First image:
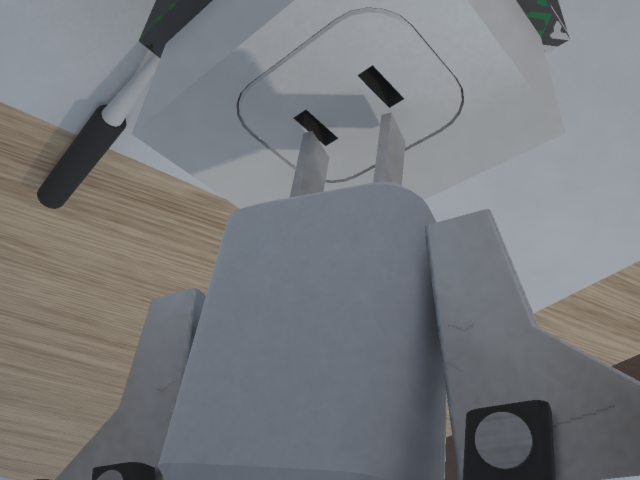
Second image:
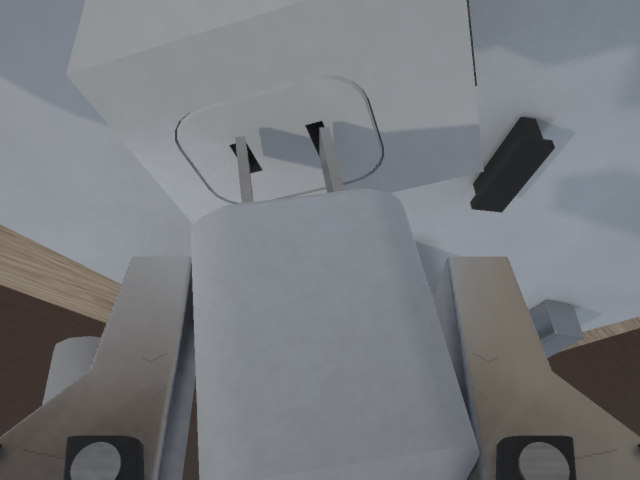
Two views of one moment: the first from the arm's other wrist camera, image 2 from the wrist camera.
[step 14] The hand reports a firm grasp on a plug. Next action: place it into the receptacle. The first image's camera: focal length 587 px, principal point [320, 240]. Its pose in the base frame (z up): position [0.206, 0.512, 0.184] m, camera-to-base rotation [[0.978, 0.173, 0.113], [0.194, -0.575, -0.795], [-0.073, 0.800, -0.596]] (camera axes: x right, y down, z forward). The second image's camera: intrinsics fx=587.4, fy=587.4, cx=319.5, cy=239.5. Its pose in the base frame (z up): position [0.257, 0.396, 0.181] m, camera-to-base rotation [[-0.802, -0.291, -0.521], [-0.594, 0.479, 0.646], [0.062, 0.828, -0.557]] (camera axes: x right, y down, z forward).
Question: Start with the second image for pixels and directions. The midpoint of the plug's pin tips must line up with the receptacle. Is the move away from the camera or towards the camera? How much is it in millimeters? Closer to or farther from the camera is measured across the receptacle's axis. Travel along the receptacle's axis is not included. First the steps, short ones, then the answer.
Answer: The second image: tip at [283, 145], receptacle at [282, 148]
The first image: tip at [354, 135], receptacle at [347, 108]
Let g be the gap along the axis, d the offset away from the second image's camera, and s the offset to the right in the second image
s ≈ 0.1 mm
In the second image it looks -0.6 mm out along the axis: 0.73 g + 0.68 d = -0.6
In the first image it looks 3.9 mm out along the axis: 0.65 g - 0.69 d + 0.32 s = 3.9
Solving: g = 2.3 mm, d = -3.4 mm
=> 3.4 mm away
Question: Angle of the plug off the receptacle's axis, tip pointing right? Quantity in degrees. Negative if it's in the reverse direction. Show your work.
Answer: Tip at [283, 145]
30 mm back along its center line: [311, 315]
If it were straight, that would be at [289, 320]
The difference has a component of 22.1 px right
At about 7.97 px/mm, that's 22.1 / 7.97 = 2.8 mm
Its back end leans asin(2.8 / 30) = 5° that way, so its tip points left
=> -5
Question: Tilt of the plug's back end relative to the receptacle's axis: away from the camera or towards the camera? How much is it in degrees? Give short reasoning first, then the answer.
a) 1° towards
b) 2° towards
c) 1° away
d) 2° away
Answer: Tip at [283, 145]
30 mm back along its center line: [311, 315]
If it were straight, that would be at [289, 320]
The difference has a component of 3.2 px towards the camera
At about 3.58 px/mm, that's 3.2 / 3.58 = 0.9 mm
Its back end leans asin(0.9 / 30) = 2° that way, so its tip points away from the camera
=> b
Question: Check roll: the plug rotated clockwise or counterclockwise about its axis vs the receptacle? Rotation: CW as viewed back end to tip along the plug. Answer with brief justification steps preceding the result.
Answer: Across its tip, its midline runs from [237, 150] to [328, 139]
Matched to the receptacle, that would run from [240, 159] to [326, 130]
So it's rolled about 17° clockwise
=> Clockwise
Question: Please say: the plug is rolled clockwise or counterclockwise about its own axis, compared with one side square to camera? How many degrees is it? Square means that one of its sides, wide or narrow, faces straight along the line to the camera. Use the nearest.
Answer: 4° clockwise
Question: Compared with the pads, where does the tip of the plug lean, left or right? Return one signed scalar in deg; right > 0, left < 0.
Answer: -9
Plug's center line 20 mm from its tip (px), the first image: [337, 245]
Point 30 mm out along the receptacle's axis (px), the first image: [336, 276]
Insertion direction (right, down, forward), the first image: [0.07, -0.80, 0.60]
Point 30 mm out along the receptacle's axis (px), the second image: [288, 315]
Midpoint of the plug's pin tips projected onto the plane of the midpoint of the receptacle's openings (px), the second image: [282, 133]
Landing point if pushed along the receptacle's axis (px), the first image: [354, 124]
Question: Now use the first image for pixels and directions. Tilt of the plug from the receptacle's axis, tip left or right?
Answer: Right
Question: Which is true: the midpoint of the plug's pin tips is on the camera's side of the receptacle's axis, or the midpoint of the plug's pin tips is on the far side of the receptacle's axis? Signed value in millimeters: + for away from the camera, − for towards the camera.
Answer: 3.1
